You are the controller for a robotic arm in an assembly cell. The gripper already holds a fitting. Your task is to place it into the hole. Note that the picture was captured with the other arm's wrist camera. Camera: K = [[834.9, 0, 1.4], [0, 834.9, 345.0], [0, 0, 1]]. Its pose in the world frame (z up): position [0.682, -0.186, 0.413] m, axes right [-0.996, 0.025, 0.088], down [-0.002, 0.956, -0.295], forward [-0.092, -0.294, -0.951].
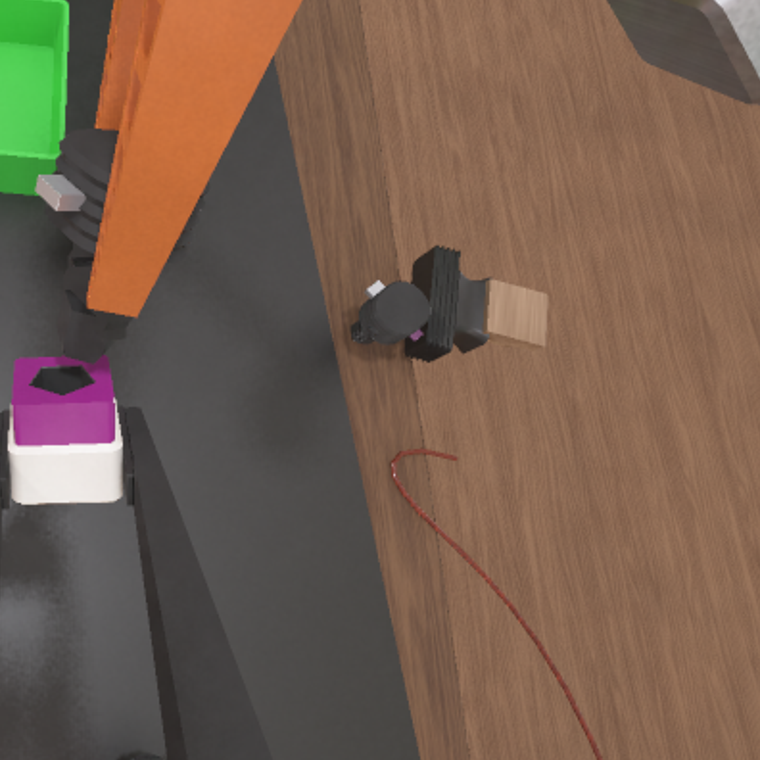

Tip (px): (81, 350)
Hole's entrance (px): (62, 378)
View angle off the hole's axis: 62°
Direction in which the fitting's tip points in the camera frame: [-0.18, 0.83, 0.53]
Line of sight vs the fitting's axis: 59°
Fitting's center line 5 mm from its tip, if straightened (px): (81, 328)
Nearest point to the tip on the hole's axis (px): (61, 355)
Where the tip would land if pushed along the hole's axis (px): (82, 373)

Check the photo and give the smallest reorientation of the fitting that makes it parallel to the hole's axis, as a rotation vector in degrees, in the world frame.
[9, 10, 10]

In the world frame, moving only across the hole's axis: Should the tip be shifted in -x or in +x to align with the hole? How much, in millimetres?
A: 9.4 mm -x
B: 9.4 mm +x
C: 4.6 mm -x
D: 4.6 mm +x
D

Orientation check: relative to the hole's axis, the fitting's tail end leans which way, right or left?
Right

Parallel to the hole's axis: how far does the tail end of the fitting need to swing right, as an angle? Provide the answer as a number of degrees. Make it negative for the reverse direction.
-15

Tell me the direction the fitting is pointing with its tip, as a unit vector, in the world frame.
[0.13, 0.63, -0.77]

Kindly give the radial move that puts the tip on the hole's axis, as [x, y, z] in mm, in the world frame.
[4.6, 1.4, 0.9]

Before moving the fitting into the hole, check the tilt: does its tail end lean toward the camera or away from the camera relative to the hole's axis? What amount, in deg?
Toward, 7°

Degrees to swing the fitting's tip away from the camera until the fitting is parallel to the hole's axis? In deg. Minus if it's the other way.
-7

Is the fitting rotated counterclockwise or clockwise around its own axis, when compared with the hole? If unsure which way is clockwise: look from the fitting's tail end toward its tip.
Counterclockwise

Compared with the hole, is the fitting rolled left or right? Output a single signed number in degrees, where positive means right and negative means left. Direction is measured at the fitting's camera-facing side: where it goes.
28

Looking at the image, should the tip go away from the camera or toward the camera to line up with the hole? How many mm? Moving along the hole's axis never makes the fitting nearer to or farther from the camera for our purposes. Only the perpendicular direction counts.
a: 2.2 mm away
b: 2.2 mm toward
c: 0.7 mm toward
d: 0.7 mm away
b
